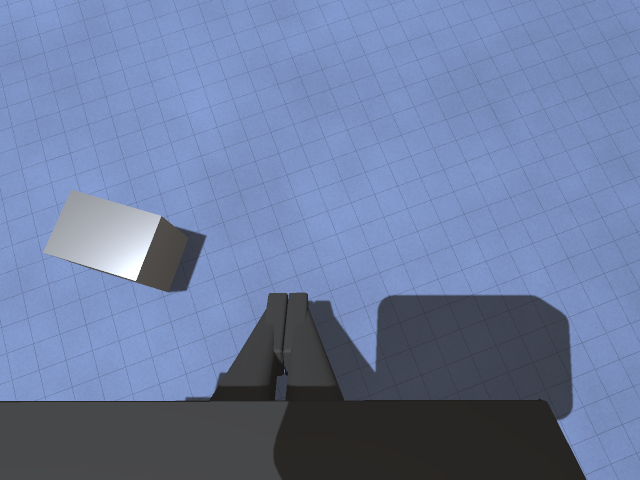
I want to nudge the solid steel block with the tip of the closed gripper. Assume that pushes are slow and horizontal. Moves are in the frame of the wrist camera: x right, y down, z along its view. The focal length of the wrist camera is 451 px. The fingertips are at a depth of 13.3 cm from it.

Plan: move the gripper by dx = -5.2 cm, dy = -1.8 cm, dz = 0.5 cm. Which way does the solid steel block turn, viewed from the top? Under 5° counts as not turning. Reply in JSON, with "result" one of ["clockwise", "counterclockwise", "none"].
{"result": "none"}
